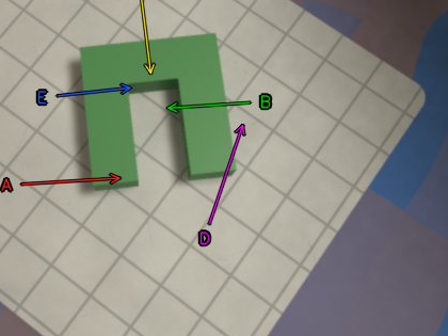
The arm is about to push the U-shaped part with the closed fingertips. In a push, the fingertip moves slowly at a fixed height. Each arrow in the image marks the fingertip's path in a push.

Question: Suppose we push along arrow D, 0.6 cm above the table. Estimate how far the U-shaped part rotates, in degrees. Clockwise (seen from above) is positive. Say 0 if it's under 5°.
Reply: -26
